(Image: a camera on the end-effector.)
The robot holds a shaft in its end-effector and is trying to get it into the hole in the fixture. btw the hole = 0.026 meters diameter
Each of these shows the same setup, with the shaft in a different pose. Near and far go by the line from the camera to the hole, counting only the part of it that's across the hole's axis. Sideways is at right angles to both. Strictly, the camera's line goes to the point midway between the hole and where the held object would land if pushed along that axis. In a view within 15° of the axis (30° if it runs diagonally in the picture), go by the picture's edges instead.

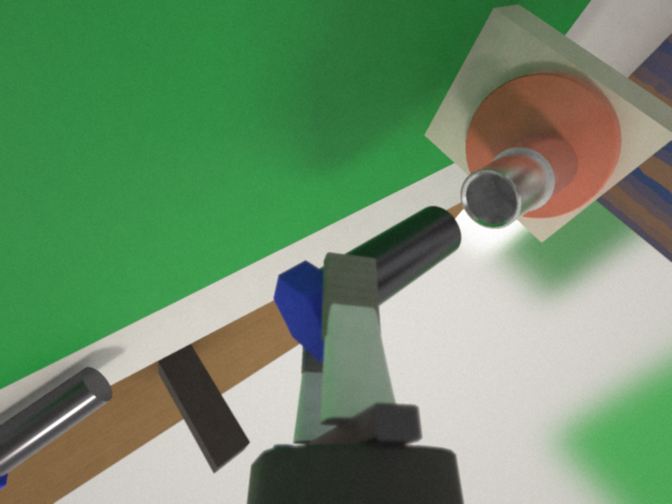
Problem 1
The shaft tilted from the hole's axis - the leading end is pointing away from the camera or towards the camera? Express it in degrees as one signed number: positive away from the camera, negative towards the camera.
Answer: 0
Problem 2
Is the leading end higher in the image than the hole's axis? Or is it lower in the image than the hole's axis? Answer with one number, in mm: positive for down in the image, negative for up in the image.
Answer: -1
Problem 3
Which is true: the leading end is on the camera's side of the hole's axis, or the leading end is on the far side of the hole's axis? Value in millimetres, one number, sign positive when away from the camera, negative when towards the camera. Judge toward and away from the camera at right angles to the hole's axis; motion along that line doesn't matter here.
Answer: +1
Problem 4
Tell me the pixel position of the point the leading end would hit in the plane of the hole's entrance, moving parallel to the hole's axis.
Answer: [486, 199]

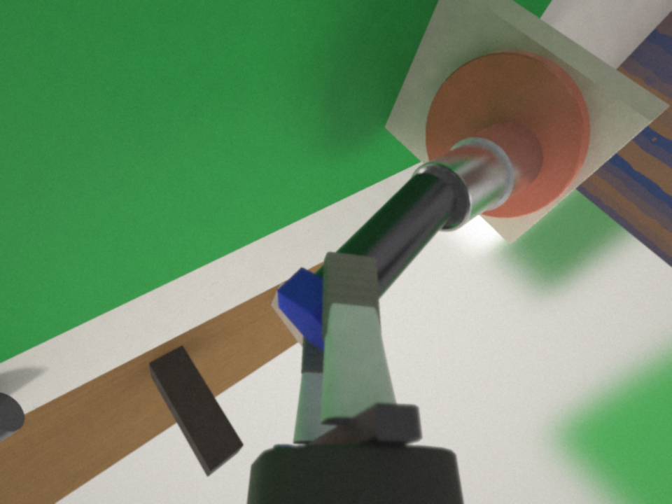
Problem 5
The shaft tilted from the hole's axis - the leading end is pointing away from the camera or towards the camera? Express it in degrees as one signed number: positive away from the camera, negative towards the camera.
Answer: -6
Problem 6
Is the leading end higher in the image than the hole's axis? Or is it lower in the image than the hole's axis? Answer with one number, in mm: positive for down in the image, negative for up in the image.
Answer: -2
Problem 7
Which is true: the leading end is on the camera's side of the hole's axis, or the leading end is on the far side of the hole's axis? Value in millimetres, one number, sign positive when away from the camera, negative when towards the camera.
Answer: -1
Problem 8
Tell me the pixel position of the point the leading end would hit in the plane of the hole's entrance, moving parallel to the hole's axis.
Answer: [436, 194]
